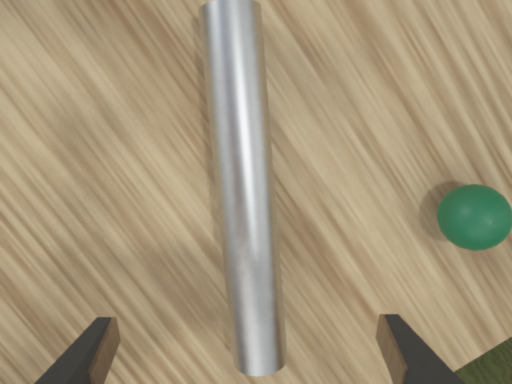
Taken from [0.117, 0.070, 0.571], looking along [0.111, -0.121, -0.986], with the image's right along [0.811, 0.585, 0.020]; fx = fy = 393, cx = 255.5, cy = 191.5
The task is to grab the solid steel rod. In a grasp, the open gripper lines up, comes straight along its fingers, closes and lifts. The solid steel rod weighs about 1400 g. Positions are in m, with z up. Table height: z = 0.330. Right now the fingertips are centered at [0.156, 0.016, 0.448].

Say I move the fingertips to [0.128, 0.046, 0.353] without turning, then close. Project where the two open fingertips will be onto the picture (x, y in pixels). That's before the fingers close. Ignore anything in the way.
[161, 173] and [317, 172]

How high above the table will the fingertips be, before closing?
0.023 m

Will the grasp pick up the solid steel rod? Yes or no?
No
